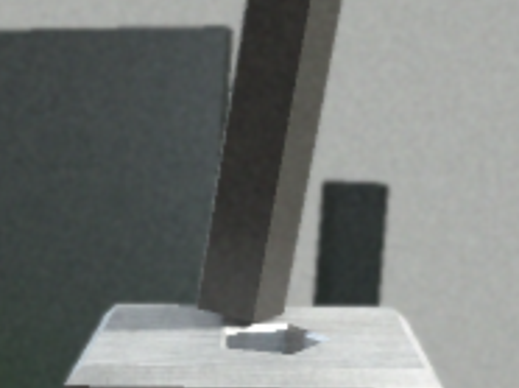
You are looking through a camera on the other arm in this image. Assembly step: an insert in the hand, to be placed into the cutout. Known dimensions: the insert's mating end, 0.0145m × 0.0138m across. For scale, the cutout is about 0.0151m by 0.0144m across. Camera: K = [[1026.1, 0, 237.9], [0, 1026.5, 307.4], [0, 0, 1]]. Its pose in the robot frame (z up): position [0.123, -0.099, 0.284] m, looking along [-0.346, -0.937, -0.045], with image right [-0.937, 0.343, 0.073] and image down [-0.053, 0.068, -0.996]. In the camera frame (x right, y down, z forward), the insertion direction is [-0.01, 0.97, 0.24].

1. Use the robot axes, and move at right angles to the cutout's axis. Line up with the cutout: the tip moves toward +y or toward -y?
+y
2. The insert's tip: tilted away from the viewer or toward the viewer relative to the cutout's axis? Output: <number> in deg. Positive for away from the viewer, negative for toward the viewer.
1
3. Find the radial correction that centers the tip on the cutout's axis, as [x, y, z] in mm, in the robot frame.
[-0.5, 13.8, -2.2]
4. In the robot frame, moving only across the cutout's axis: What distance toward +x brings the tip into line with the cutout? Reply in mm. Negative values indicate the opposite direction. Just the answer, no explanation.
-0.5
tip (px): (236, 307)
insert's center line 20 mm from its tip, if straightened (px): (237, 179)
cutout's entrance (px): (270, 337)
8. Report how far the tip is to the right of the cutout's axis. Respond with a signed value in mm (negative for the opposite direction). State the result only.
-5.3
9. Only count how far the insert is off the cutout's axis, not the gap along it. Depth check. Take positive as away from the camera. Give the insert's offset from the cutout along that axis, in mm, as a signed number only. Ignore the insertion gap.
+13.0
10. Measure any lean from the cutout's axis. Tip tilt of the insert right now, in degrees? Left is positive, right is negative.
+9°
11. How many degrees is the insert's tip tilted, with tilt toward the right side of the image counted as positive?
-9°
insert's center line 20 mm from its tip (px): (257, 181)
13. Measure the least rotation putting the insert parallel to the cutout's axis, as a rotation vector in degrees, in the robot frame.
[4, 8, -2]
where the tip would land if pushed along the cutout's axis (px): (235, 315)
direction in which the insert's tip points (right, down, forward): [-0.17, 0.95, 0.26]
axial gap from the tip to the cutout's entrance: 1.3 mm
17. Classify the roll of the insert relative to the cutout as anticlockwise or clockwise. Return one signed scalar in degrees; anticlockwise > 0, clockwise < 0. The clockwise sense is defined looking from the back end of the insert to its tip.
3
